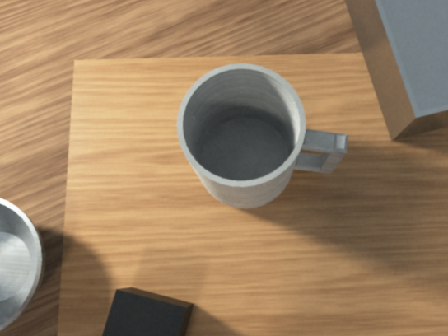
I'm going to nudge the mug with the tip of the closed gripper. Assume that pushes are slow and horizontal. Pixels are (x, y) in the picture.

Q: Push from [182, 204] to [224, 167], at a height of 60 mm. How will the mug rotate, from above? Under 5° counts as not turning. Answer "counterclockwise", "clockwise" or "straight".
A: straight
